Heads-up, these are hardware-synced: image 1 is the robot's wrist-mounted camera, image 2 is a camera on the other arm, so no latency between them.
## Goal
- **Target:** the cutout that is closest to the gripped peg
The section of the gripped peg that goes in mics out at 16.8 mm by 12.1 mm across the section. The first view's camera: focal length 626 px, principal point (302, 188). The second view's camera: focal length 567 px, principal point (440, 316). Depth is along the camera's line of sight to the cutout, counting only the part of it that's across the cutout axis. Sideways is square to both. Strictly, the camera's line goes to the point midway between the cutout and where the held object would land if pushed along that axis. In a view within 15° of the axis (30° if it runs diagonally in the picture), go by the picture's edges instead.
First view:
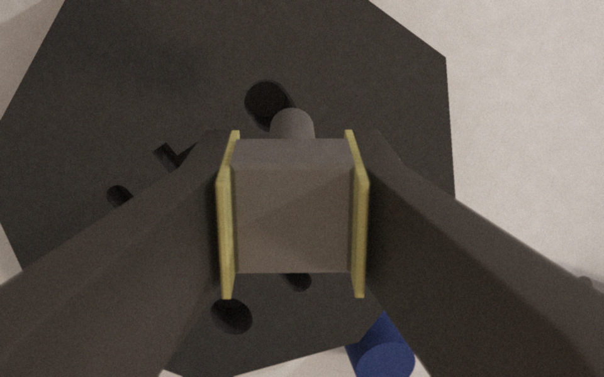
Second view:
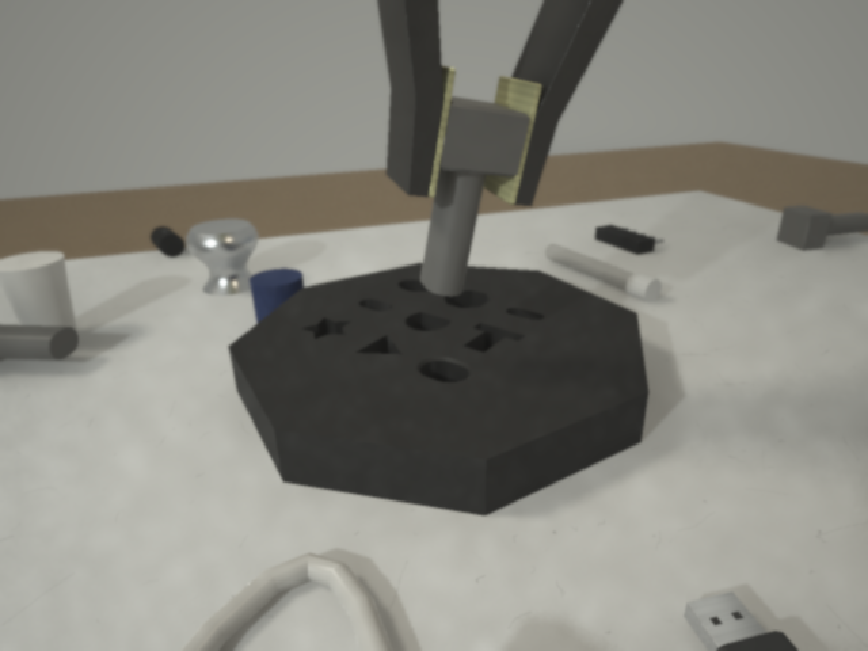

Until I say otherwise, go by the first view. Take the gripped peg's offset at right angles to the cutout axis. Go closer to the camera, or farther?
Farther.
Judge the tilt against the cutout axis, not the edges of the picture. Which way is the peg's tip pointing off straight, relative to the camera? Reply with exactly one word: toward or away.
away
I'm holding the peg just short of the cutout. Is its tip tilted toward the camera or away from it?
Away from the camera.
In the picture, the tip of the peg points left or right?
right
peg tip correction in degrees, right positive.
-8
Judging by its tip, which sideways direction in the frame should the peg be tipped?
Left
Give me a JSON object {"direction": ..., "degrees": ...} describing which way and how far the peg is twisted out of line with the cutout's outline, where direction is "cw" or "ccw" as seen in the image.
{"direction": "cw", "degrees": 33}
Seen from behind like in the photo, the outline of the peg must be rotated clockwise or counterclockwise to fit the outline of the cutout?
counterclockwise
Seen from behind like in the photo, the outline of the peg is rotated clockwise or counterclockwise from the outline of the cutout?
clockwise
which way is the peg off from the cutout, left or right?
right
